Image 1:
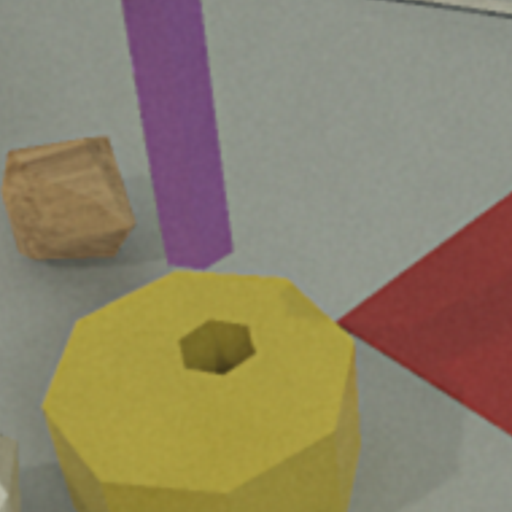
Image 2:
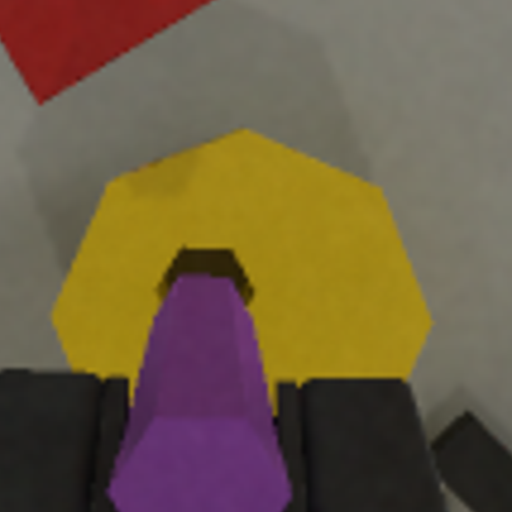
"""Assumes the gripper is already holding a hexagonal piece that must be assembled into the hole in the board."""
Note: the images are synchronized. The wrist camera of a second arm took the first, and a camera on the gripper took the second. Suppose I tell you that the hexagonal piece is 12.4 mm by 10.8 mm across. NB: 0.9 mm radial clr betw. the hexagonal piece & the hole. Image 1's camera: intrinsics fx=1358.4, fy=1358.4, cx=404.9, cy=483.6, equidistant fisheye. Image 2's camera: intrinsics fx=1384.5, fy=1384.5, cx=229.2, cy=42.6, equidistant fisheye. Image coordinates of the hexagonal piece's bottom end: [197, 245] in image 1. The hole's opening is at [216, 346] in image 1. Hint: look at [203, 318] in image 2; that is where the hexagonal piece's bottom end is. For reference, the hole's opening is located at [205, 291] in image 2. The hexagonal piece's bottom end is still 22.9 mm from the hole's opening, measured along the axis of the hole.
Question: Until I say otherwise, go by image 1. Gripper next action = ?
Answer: It's lined up and straight, so slide it straight in.
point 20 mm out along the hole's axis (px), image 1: [202, 259]
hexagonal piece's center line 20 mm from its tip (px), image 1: [182, 146]
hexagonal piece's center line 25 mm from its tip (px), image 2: [202, 352]
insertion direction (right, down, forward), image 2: [-0.01, 0.05, 1.00]
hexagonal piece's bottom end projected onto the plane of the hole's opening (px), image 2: [204, 294]
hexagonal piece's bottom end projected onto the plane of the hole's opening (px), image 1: [214, 346]

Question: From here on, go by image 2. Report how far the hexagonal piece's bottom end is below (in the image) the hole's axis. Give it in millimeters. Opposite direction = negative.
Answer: 0

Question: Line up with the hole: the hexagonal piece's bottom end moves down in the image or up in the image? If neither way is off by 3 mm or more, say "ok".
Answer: ok
